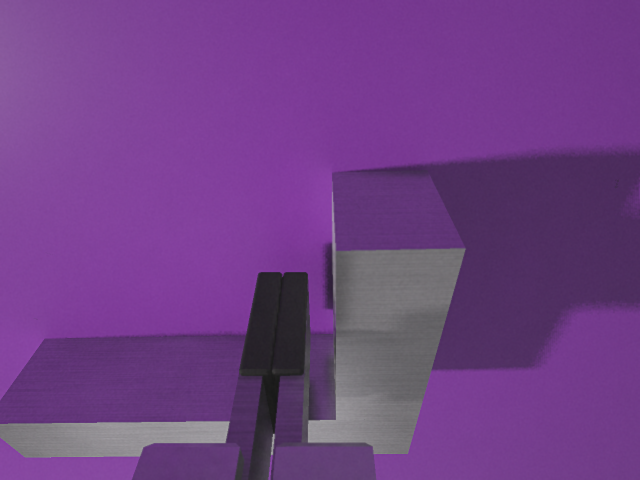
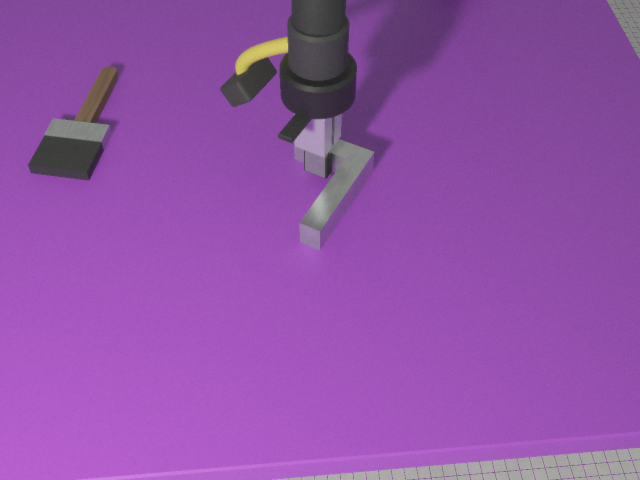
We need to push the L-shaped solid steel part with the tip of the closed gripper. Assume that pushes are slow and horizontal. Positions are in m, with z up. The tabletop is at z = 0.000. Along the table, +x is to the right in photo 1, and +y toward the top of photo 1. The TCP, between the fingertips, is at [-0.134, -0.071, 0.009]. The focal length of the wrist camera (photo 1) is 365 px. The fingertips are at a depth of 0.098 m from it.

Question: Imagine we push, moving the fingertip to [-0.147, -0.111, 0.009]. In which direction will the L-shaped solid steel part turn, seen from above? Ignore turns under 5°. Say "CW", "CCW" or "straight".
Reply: straight
